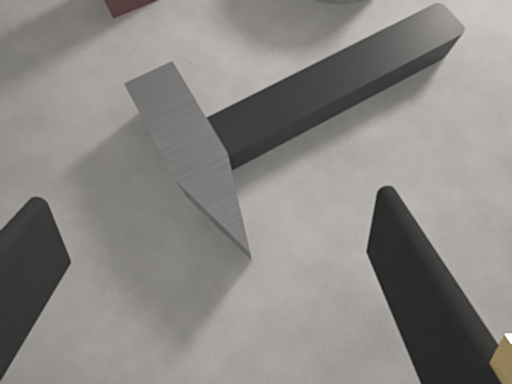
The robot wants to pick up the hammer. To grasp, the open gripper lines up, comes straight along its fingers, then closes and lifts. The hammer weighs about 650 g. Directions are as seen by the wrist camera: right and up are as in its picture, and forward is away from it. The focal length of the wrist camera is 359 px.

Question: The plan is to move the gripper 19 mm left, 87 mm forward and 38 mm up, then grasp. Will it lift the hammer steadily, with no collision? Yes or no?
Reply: No

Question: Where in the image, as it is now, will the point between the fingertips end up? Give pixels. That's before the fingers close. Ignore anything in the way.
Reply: [196, 133]

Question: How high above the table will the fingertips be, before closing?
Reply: 37 mm

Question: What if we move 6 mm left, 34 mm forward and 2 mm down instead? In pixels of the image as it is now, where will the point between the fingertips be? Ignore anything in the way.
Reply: [209, 222]

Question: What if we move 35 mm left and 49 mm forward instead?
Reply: [138, 215]
